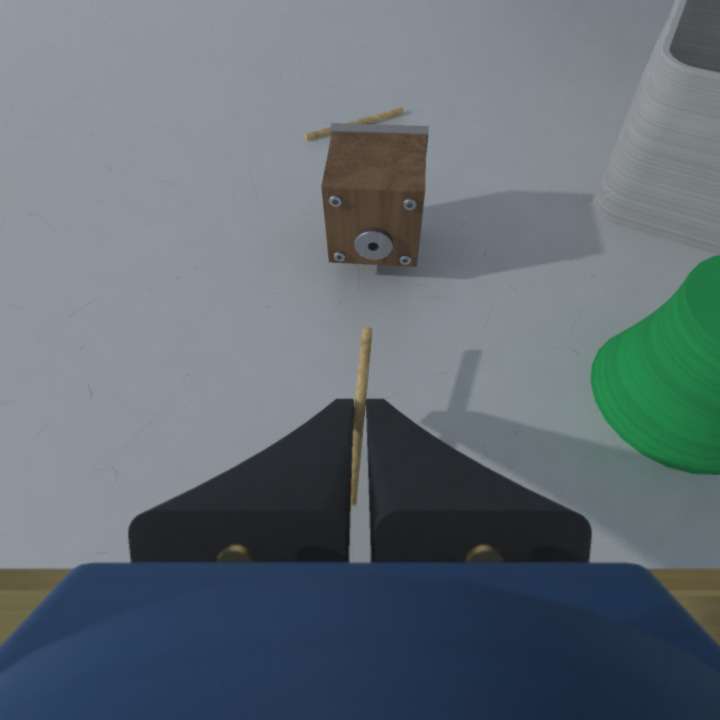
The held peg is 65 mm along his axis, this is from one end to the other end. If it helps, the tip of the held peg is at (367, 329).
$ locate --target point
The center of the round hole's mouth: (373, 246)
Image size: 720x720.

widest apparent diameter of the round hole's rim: 12 px
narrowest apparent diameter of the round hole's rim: 8 px
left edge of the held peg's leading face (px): (362, 328)
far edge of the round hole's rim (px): (372, 250)
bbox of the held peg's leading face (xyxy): [362, 326, 372, 331]
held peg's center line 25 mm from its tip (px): (361, 390)
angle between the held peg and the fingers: 55°
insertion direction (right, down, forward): [0.09, -0.84, 0.54]
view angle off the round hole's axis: 44°
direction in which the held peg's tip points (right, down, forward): [0.09, -0.91, 0.40]
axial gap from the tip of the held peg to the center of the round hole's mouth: 44.0 mm
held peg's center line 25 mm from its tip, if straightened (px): (362, 385)
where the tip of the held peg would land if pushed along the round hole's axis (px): (375, 246)
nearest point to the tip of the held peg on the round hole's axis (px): (365, 328)

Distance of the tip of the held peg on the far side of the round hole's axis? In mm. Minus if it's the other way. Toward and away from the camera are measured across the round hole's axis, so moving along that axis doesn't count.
-0.1

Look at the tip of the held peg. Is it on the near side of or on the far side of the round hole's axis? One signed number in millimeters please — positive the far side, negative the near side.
-0.1

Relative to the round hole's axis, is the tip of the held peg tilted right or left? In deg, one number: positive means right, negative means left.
0

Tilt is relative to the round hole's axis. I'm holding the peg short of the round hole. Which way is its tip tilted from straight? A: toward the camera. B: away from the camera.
A

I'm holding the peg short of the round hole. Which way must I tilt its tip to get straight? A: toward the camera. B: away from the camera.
B
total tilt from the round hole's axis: 9°
